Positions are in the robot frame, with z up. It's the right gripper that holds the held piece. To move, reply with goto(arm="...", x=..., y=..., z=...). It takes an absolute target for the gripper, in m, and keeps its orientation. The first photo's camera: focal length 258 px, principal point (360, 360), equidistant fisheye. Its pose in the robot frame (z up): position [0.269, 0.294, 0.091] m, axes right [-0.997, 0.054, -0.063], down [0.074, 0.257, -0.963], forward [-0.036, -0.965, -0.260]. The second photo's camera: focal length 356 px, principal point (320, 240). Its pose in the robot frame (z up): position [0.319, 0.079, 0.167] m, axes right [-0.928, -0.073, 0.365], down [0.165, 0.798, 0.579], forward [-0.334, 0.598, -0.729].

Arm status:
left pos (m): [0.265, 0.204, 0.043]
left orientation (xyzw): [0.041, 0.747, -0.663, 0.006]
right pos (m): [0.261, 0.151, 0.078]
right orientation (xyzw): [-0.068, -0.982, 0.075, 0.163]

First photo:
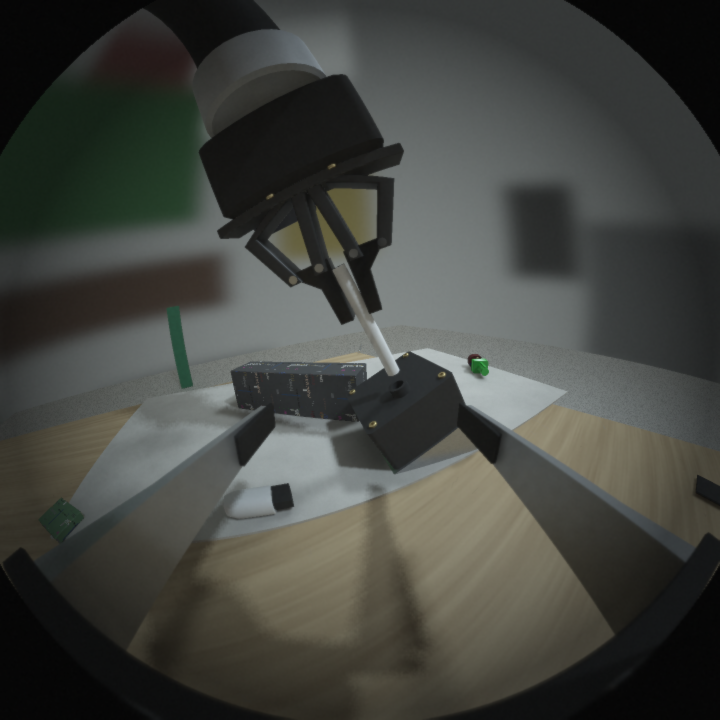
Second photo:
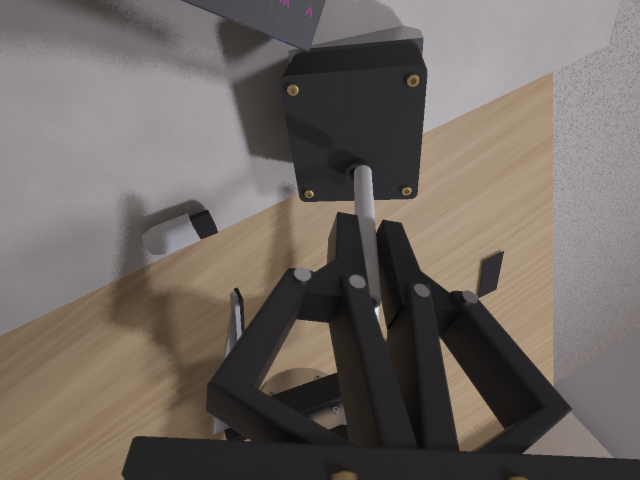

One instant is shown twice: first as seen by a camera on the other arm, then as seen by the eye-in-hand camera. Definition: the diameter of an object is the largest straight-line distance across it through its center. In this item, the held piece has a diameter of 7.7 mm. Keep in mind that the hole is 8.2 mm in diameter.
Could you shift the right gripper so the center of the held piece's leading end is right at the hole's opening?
goto(arm="right", x=0.260, y=0.156, z=0.071)
